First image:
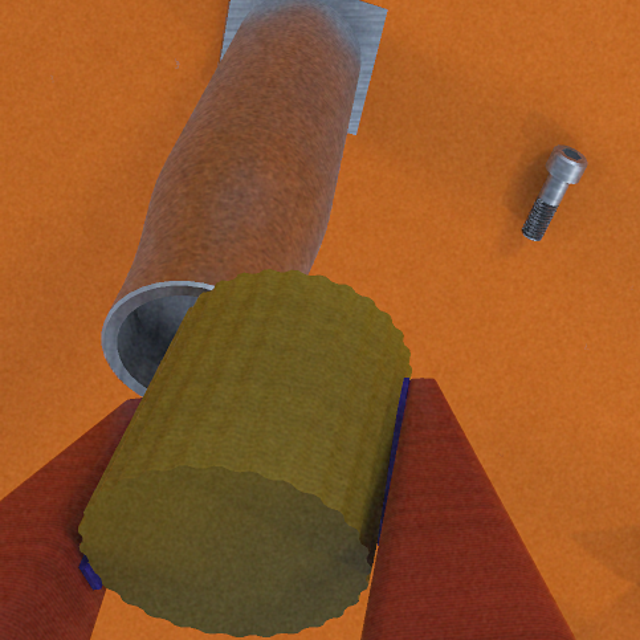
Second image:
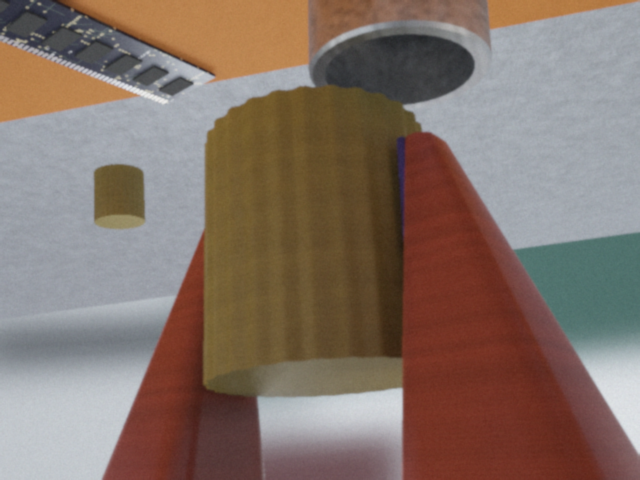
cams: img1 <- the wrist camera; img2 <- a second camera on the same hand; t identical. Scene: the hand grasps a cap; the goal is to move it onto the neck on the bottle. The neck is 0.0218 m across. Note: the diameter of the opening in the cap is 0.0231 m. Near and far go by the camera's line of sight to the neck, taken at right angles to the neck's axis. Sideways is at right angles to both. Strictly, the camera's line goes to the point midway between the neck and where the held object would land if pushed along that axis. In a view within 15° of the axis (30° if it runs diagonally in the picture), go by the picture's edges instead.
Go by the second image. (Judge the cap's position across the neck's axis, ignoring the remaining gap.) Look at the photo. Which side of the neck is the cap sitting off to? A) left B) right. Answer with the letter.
A
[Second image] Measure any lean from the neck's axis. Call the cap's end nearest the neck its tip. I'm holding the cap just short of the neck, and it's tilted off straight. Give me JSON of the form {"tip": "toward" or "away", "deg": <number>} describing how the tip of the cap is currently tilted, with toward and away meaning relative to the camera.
{"tip": "away", "deg": 7}
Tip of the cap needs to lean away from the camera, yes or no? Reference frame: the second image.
No
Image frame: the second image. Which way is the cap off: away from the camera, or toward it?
away
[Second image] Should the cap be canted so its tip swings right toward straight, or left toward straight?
Right
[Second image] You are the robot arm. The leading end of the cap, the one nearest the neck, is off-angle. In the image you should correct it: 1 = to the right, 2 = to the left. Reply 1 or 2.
1
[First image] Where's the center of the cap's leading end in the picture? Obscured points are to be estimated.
(298, 358)
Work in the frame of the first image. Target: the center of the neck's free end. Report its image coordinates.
(191, 351)
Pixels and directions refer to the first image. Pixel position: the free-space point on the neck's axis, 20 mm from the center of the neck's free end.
(153, 457)
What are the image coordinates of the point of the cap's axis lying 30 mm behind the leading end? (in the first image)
(231, 551)
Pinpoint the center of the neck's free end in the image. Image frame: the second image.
(399, 73)
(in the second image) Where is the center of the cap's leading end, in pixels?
(314, 146)
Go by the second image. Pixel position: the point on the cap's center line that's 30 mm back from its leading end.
(327, 372)
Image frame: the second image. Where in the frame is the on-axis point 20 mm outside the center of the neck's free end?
(406, 235)
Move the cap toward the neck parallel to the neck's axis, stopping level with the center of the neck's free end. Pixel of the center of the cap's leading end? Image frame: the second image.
(313, 110)
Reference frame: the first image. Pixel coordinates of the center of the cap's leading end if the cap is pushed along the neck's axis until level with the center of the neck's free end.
(303, 334)
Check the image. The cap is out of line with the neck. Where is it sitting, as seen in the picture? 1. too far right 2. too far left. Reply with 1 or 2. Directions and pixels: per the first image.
1
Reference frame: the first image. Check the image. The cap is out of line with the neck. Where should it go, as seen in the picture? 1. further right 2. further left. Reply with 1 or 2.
2
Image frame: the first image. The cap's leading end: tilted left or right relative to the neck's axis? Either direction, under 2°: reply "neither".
right
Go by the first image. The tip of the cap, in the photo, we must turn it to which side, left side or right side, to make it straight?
left
